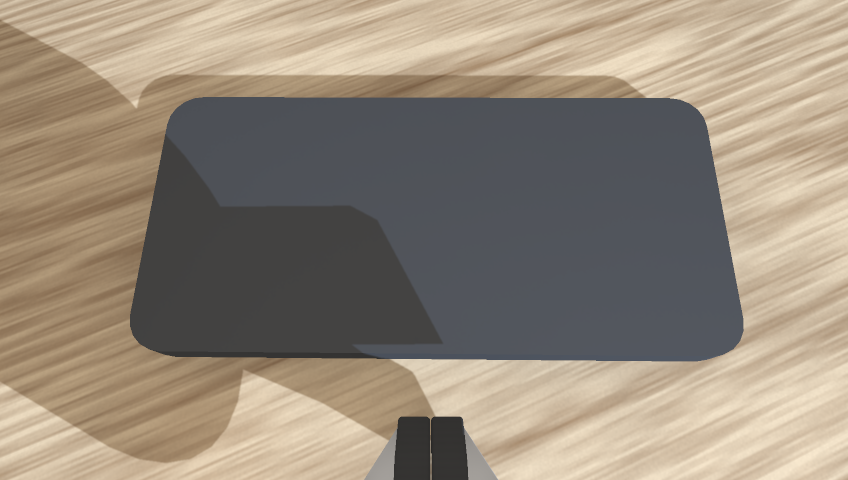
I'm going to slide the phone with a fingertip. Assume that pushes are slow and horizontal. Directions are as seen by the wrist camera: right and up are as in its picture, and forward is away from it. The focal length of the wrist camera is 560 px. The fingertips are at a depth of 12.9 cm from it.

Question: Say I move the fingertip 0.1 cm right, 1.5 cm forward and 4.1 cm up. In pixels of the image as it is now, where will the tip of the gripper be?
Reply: (434, 255)

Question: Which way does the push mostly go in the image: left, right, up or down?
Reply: up

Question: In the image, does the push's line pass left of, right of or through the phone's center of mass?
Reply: Through it

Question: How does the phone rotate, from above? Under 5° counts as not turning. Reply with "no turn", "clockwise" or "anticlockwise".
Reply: no turn

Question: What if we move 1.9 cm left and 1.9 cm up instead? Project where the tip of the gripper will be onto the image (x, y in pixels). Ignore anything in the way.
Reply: (348, 353)

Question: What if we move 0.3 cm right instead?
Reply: (445, 434)

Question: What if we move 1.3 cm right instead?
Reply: (488, 434)

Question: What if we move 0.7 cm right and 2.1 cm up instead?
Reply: (462, 344)
